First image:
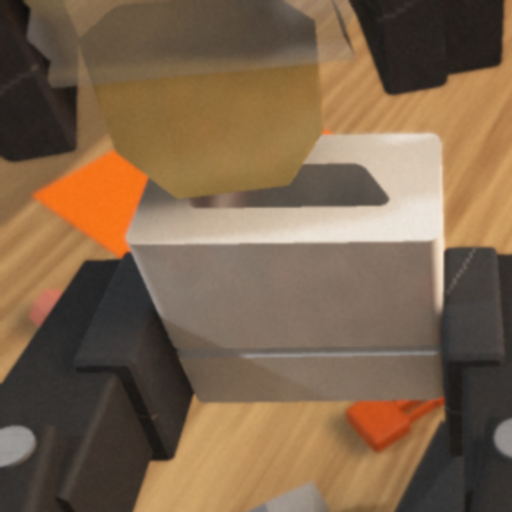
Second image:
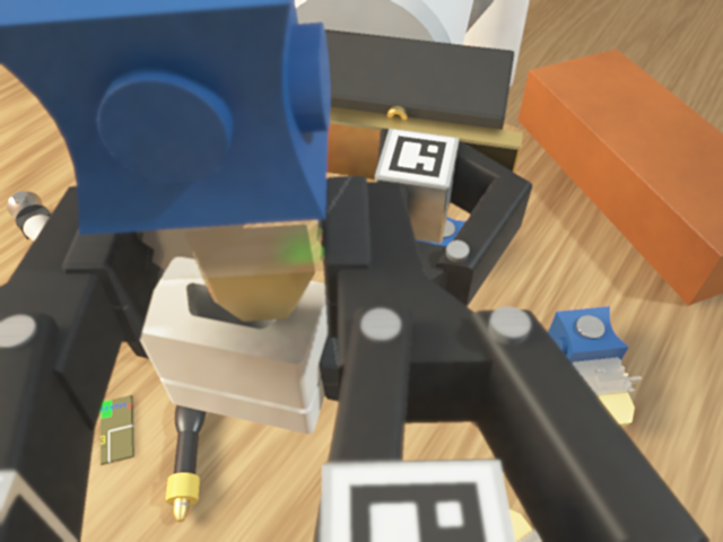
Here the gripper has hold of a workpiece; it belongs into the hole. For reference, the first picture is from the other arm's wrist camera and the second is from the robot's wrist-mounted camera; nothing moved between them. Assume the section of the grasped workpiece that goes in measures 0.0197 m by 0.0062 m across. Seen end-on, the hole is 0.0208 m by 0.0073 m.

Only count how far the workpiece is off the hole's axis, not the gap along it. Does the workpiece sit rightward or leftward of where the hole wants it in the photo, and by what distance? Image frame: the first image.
Leftward, 6 mm
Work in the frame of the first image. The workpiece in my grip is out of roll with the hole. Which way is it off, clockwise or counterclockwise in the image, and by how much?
Counterclockwise, by 15°.
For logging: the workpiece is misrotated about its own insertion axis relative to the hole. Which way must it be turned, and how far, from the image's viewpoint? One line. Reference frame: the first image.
clockwise 15 degrees
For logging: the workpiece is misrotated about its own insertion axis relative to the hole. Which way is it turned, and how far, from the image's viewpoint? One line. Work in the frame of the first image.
counterclockwise 15 degrees
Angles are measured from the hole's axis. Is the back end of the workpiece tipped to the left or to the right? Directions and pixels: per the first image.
right
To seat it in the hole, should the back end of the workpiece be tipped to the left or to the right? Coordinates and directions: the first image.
left
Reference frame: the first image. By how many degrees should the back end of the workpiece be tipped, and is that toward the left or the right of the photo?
3°, toward the left.
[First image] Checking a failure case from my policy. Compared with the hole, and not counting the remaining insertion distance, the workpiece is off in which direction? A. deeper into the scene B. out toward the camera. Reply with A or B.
A
